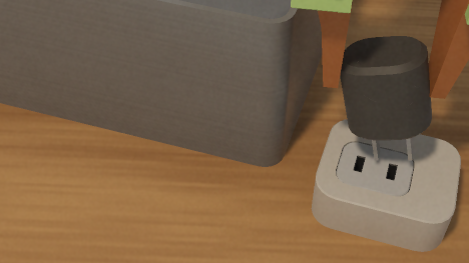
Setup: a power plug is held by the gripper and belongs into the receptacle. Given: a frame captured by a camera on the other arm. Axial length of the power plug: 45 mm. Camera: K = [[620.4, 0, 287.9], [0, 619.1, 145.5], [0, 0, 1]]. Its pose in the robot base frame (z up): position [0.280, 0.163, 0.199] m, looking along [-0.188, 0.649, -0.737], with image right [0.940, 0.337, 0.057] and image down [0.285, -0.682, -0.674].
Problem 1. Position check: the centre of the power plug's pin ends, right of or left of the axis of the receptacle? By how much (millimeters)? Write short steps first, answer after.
Bottom at (394, 156), receptacle at (375, 167)
Gap along the axis ≈ 4.9 mm
Pushed straight in, it lands at (391, 164)
Its miss has a component of 14.9 px right
Scale that way ≈ 2.62 px/mm
Offset = 14.9 / 2.62 = 5.7 mm
Final answer: 5.7 mm right
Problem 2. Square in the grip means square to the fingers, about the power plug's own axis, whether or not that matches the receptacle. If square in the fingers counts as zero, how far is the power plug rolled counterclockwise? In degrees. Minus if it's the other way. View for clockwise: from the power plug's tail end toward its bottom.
-9
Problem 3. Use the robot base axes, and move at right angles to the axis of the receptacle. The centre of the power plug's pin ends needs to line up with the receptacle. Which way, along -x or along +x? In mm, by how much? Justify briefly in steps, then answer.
Move right ≈ -5.7 mm, along [1.00, 0.05, 0.00]
Move farther from the camera ≈ -4.0 mm, along [-0.05, 1.00, 0.00]
x: -5.7 × 1.0 + -4.0 × -0.05 = -5.5 mm
Final answer: 5.5 mm -x
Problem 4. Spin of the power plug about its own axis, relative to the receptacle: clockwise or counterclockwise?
Counterclockwise
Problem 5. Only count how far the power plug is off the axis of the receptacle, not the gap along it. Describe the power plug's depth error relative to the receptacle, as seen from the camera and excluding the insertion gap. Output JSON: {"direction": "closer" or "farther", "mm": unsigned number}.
{"direction": "farther", "mm": 4.0}
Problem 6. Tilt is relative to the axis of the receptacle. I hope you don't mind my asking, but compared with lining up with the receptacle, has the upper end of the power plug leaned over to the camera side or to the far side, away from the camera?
Far side
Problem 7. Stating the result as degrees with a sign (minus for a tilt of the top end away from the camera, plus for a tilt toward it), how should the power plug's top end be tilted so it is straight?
+7°
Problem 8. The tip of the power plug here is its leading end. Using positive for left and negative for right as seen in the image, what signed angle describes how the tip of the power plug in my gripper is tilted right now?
-17°
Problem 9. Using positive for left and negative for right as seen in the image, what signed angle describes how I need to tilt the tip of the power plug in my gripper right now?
17°
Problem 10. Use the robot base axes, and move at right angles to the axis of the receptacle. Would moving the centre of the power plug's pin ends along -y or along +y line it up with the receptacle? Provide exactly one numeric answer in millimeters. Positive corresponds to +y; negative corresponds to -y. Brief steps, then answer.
Move right ≈ -5.7 mm, along [1.00, 0.05, 0.00]
Move farther from the camera ≈ -4.0 mm, along [-0.05, 1.00, 0.00]
y: -5.7 × 0.05 + -4.0 × 1.0 = -4.3 mm
Final answer: -4.3
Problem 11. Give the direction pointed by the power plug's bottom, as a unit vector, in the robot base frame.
[0.30, -0.11, -0.95]
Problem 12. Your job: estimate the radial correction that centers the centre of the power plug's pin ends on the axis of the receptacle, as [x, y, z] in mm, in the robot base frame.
[-5.5, -4.2, 0.0]
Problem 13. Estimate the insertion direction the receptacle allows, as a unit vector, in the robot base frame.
[0.00, 0.00, -1.00]
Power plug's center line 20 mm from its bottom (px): (389, 112)
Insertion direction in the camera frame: [-0.06, 0.67, 0.74]
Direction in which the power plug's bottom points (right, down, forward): [0.19, 0.80, 0.57]
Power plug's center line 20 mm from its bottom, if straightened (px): (404, 119)
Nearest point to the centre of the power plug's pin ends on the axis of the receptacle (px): (377, 159)
